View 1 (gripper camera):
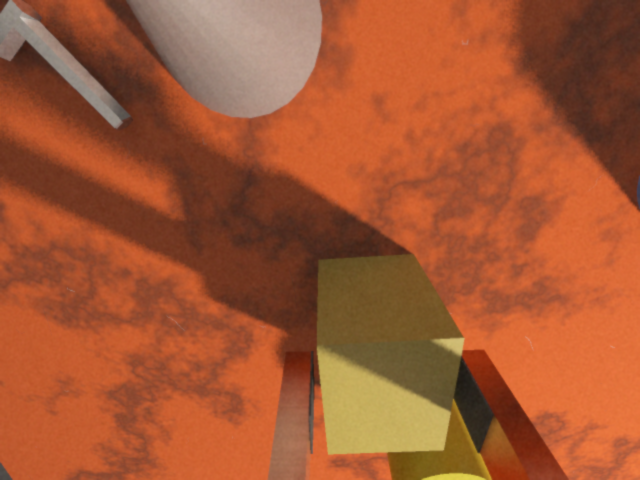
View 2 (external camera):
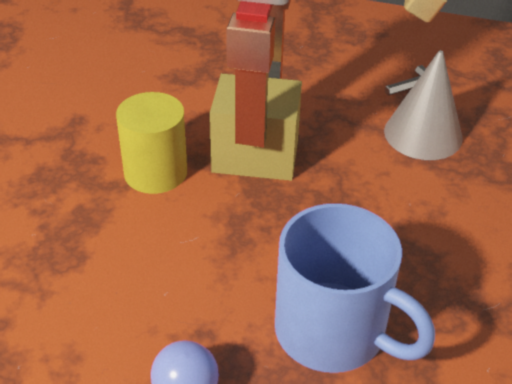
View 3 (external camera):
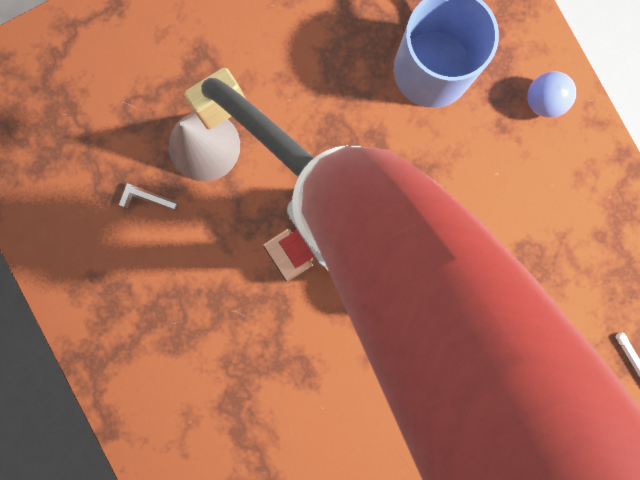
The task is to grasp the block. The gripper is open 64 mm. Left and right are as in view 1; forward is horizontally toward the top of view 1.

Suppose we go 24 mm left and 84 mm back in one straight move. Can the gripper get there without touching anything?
No
